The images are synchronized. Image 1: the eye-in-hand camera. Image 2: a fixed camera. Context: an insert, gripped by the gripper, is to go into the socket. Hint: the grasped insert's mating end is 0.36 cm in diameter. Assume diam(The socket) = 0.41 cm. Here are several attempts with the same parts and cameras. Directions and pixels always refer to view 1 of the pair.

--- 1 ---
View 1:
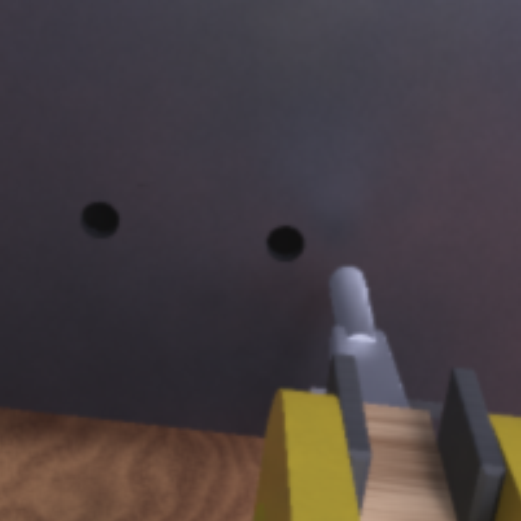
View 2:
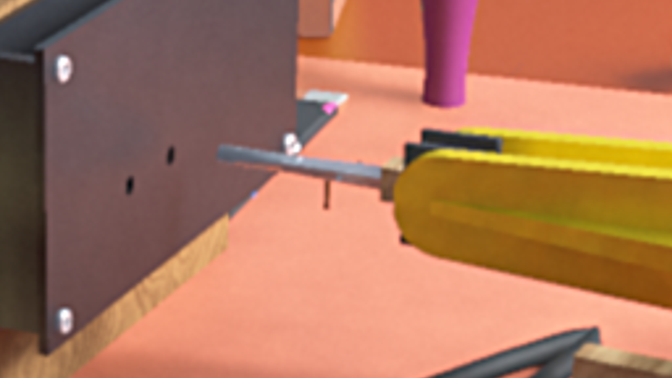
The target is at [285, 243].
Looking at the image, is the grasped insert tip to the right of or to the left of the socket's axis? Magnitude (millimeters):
Right, 5.8 mm
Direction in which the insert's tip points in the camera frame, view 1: [-0.05, -0.41, 0.91]

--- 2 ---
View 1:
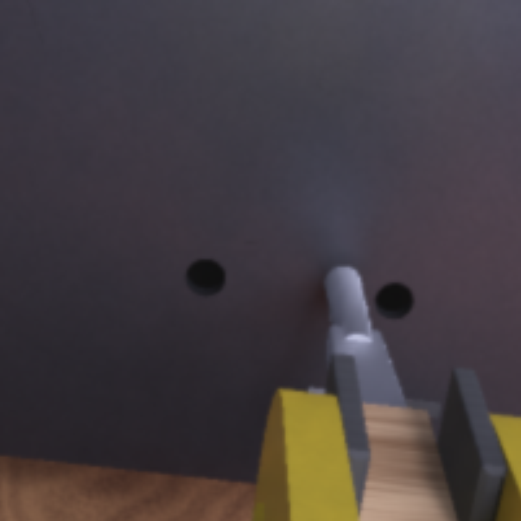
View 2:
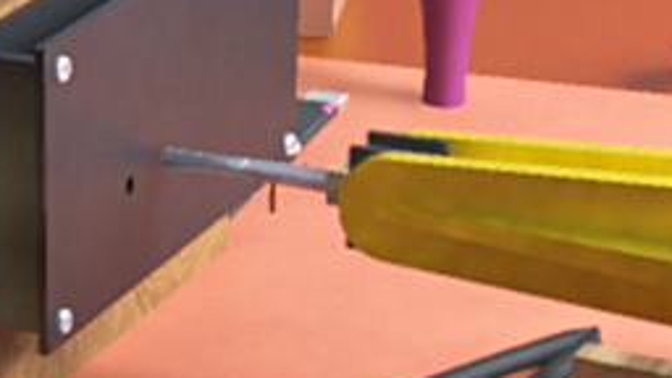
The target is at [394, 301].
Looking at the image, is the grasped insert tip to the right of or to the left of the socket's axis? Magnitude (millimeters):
Left, 4.8 mm
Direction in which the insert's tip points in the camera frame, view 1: [-0.06, -0.41, 0.91]

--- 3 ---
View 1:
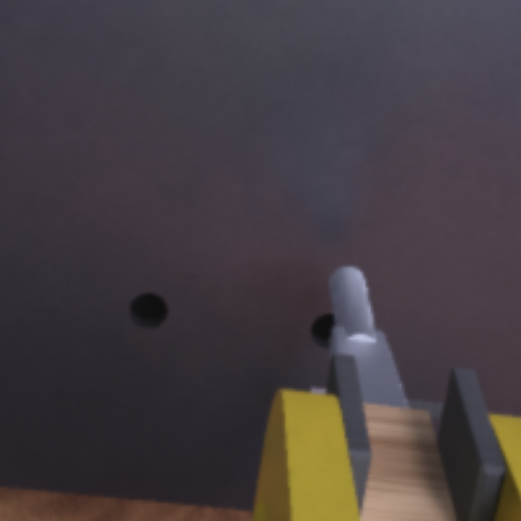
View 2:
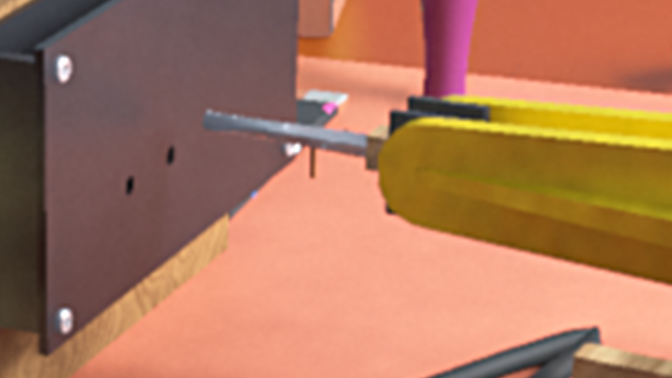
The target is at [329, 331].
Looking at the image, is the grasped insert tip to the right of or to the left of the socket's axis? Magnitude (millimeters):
Right, 2.9 mm
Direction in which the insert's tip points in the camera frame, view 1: [-0.05, -0.41, 0.91]

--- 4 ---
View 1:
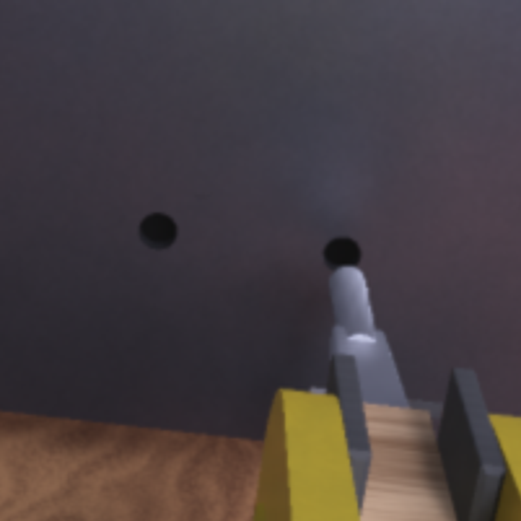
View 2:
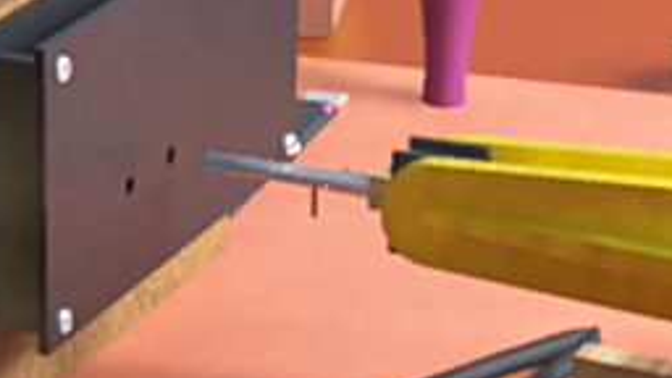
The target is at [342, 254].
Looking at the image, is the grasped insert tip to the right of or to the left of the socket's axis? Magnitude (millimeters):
0.0 mm
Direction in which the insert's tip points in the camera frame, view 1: [-0.05, -0.41, 0.91]

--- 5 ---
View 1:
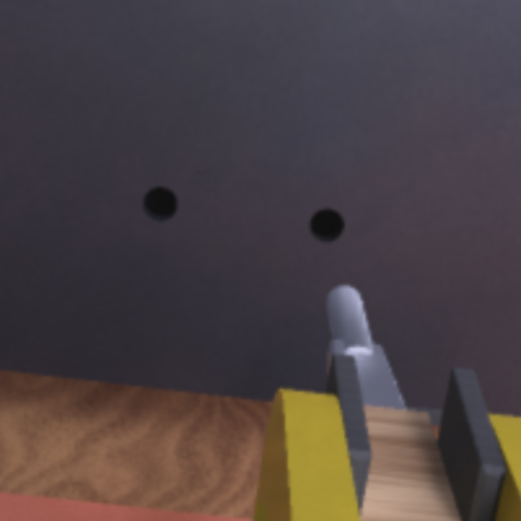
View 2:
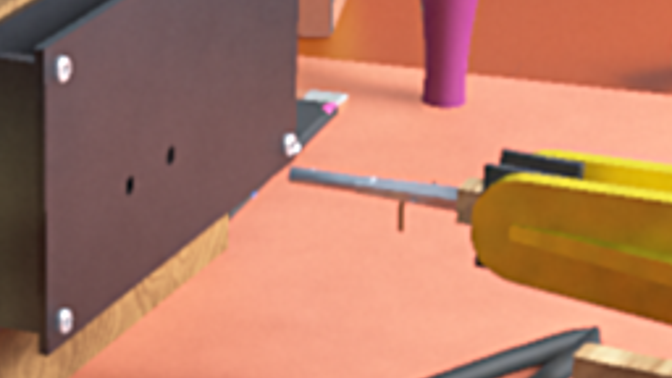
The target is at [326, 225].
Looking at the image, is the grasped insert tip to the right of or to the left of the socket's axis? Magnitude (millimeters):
0.0 mm
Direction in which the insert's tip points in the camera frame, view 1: [-0.06, -0.36, 0.93]

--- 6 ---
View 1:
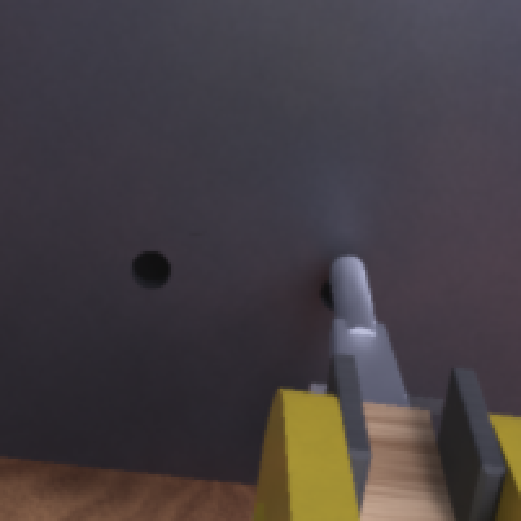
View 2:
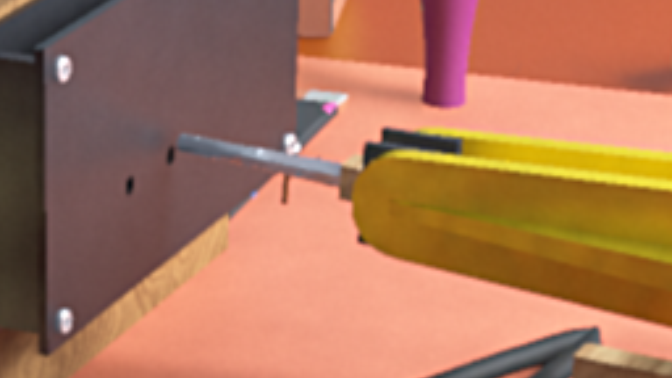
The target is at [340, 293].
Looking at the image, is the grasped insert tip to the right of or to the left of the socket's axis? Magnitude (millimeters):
Right, 1.1 mm
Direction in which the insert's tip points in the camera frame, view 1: [-0.05, -0.44, 0.90]
